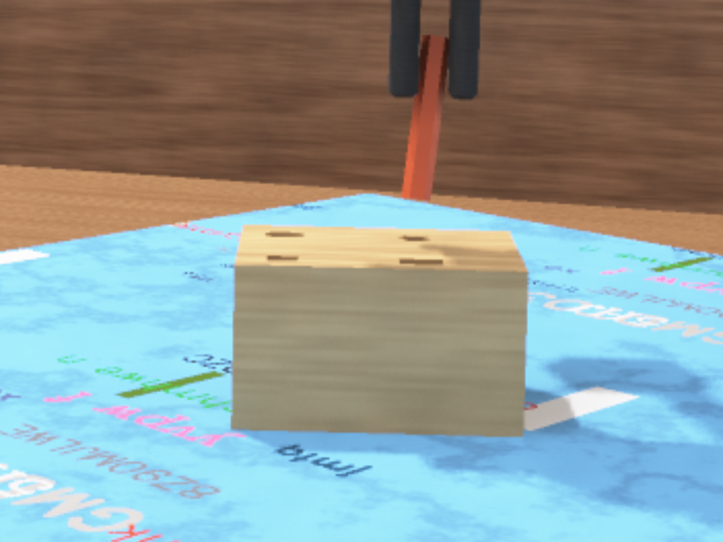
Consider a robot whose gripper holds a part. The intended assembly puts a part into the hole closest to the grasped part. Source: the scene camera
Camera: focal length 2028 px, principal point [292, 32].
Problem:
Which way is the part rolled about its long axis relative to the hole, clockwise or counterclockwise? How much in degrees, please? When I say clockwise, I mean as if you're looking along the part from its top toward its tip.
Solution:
Unclear from this view: somewhere between 23 deg clockwise and 10 deg counterclockwise. I'd look again from closer, or from another side.
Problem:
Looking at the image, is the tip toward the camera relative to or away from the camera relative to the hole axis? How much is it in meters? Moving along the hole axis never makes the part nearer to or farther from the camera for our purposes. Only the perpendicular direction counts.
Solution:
Unclear from this view: somewhere between 0.0190 m toward and 0.0060 m toward. I'd look again from closer, or from another side.
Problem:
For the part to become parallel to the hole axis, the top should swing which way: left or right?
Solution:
Left
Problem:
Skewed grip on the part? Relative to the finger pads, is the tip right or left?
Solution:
Left
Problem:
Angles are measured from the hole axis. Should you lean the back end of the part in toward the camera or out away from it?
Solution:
toward
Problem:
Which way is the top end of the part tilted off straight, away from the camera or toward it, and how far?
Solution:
Away from the camera, 10 degrees
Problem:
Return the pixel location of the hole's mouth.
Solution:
[415, 237]
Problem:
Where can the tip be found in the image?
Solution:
[415, 199]
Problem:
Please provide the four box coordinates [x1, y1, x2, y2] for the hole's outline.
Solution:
[400, 235, 431, 240]
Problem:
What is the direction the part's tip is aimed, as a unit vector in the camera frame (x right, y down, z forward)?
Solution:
[-0.13, 0.99, -0.08]
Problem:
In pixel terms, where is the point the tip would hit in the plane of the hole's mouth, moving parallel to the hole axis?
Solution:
[414, 243]
